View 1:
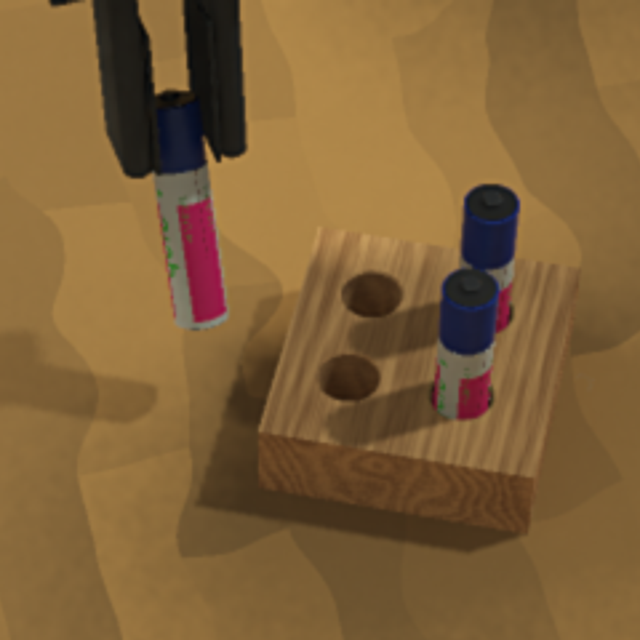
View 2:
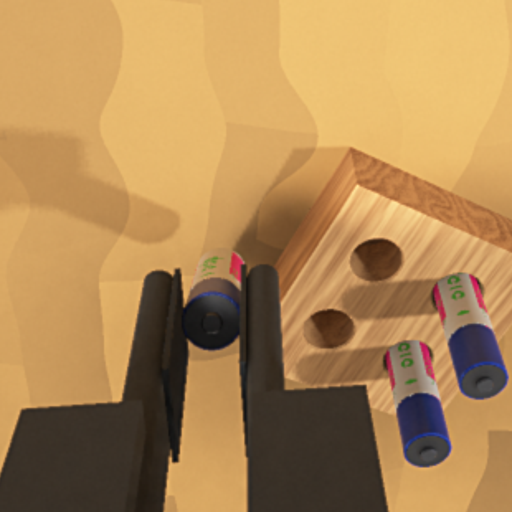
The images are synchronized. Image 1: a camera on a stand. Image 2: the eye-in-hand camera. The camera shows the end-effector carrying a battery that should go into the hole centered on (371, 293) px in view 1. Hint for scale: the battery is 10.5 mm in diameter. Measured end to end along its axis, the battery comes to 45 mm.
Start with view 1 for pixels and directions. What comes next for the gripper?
Tilt the battery's back end 7° right and 24° to the near side, pivoting on its leading end. Shift the battery 33 mm right and 9 mm to the far side. Then push it straight in.
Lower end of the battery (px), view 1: (201, 320)
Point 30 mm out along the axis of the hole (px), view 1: (376, 181)
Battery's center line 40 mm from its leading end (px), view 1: (173, 119)
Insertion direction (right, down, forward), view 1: [0.01, 0.54, 0.84]
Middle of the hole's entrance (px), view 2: (376, 261)
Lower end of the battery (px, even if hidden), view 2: (221, 271)
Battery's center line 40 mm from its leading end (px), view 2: (213, 316)
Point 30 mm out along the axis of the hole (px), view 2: (393, 350)
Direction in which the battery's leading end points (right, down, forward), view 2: [-0.12, -0.12, 0.99]
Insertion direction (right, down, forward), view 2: [-0.12, -0.53, 0.84]
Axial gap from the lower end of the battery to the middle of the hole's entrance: 2 mm
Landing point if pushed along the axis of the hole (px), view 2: (221, 265)
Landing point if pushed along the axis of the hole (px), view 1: (202, 327)
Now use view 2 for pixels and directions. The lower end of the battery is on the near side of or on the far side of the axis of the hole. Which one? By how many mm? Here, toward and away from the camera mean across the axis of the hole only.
Near side, 3 mm
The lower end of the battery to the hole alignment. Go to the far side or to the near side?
Far side
